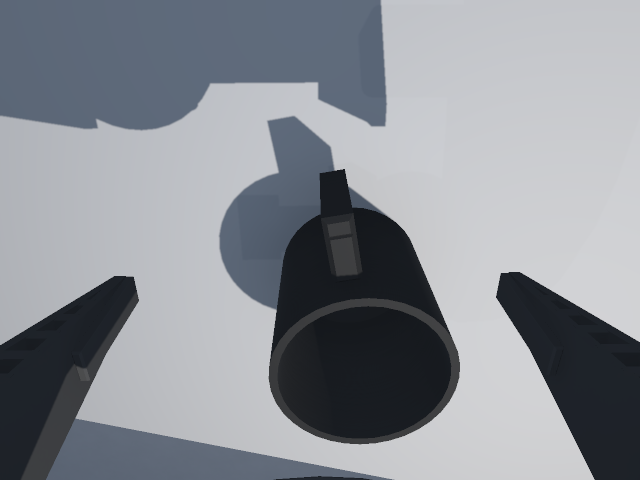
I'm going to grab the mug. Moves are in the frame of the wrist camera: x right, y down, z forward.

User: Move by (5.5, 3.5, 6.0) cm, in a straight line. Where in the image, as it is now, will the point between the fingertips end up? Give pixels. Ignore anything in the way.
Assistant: (443, 351)

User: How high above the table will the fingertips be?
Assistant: 6.8 cm

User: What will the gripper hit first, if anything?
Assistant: The mug

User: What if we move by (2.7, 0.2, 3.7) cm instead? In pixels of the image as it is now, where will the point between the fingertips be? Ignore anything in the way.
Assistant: (386, 282)

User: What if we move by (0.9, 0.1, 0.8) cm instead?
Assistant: (345, 286)

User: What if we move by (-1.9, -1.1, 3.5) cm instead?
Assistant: (268, 248)

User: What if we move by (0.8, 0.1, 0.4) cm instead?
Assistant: (342, 287)
